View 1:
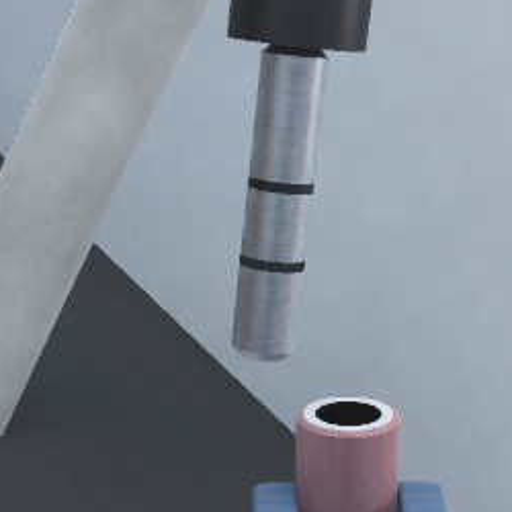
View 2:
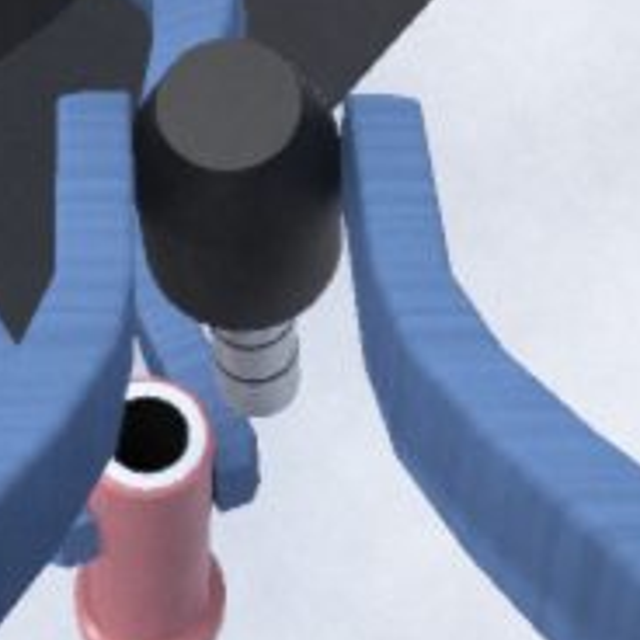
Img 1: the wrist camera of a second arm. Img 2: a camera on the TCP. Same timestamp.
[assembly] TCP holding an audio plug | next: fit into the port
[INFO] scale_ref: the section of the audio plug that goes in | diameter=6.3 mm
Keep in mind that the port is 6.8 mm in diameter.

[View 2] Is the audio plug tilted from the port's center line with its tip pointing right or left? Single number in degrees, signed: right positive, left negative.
4
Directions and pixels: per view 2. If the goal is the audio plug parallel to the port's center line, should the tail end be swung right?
Yes
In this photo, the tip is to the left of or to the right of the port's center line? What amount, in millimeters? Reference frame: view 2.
8.5 mm right
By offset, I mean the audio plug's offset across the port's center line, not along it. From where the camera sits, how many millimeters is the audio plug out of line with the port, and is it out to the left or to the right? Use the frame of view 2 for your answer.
8.5 mm, to the right
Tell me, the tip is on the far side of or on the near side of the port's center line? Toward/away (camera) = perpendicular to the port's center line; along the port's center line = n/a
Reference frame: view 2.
Far side
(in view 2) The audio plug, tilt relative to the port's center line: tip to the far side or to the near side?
Far side
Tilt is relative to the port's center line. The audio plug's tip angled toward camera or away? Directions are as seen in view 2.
away
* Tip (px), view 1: [261, 355]
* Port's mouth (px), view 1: [348, 413]
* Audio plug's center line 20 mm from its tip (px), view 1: [284, 152]
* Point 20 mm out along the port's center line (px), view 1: [352, 218]
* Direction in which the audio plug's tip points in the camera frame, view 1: [-0.11, 0.95, 0.31]
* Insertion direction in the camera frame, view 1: [0.01, 0.91, 0.42]
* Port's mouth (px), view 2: [147, 434]
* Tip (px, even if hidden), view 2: [258, 381]
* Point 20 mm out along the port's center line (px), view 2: [144, 312]
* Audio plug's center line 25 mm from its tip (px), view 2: [246, 264]
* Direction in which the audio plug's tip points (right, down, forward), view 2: [0.09, 0.42, 0.90]
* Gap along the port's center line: 5.7 mm
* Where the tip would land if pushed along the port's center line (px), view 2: [256, 414]
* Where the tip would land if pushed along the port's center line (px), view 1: [262, 409]
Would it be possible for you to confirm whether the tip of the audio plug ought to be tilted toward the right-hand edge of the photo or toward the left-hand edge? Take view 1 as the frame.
It ought to be tilted toward the right-hand edge.
